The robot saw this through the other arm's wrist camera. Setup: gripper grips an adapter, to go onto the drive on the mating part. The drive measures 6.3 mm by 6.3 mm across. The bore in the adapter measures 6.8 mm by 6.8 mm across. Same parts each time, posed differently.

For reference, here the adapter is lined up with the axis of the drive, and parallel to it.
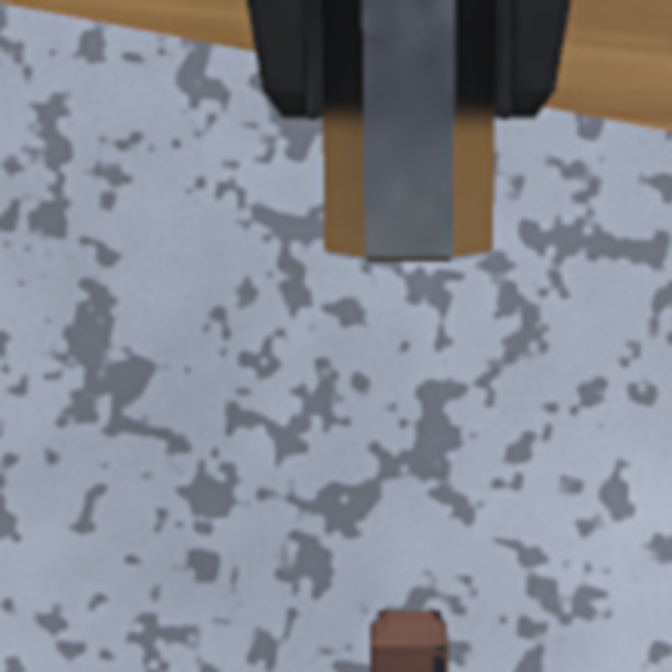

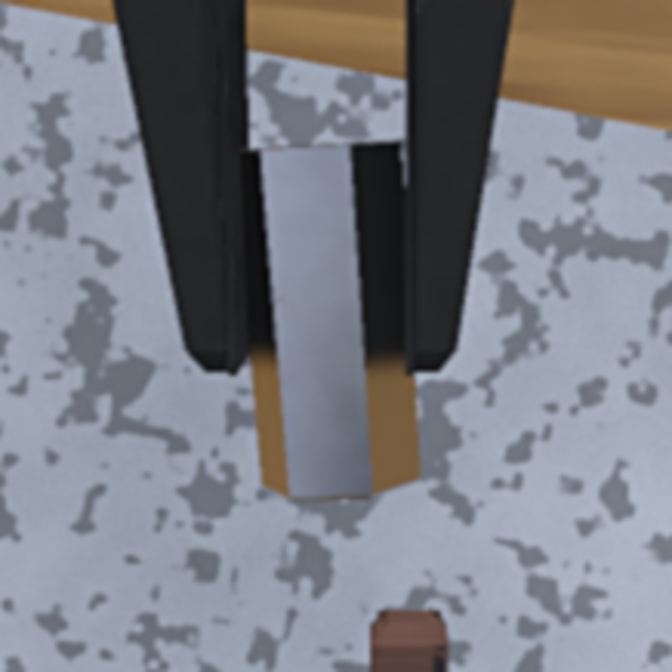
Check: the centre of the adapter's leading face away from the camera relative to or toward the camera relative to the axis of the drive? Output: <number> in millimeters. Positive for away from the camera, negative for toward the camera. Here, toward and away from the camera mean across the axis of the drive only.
-0.2

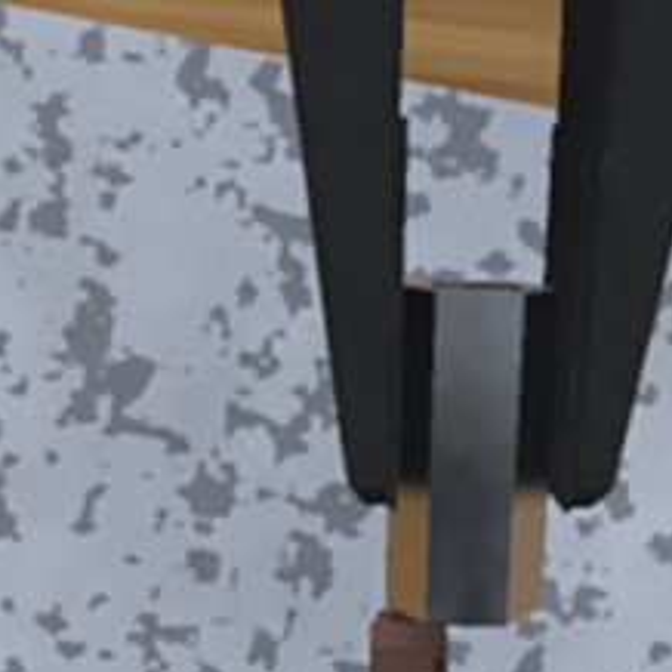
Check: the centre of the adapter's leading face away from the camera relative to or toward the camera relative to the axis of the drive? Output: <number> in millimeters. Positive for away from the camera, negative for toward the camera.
-0.1

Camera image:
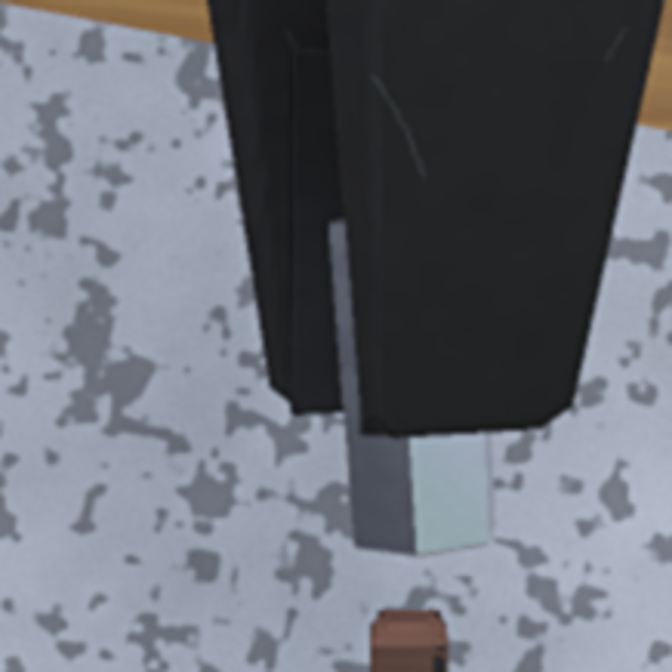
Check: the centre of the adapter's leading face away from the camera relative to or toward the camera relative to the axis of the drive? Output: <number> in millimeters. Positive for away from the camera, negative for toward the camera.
3.9
